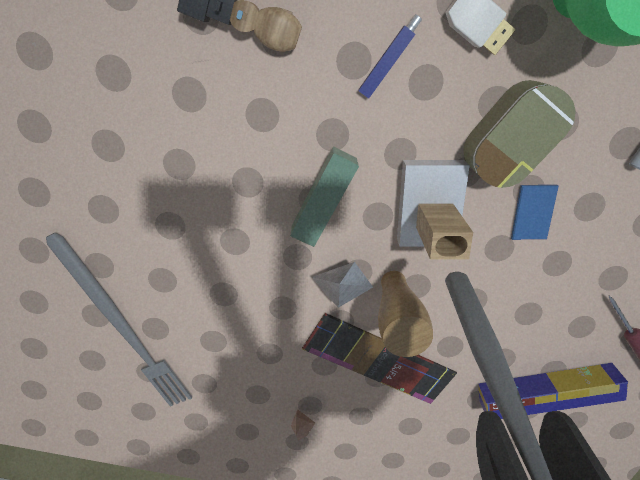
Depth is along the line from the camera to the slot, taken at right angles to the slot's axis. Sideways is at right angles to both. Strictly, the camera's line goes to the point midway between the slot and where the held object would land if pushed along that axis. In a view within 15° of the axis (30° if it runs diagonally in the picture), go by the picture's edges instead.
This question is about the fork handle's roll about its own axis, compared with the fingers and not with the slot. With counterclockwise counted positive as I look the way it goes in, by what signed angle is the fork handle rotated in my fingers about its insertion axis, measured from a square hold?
13°
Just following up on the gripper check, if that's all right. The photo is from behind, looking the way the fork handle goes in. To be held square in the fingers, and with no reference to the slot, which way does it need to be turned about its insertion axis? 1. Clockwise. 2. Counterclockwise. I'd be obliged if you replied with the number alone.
1
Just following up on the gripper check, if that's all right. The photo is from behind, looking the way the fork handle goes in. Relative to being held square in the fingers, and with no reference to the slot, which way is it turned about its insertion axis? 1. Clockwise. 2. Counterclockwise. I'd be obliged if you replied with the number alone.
2
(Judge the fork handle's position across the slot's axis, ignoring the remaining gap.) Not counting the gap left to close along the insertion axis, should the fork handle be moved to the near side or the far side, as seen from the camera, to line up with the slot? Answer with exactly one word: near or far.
near
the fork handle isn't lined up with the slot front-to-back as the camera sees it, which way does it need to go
forward, toward the camera
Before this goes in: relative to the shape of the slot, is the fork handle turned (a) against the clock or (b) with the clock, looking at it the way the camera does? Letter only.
a
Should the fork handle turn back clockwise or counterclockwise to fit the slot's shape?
clockwise
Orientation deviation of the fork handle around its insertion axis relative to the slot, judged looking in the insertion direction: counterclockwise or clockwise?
counterclockwise
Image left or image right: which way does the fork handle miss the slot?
Image left
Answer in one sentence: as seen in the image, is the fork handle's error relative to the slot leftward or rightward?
Its error is leftward.
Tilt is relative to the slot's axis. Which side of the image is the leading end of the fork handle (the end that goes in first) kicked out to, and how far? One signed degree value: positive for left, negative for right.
-2°
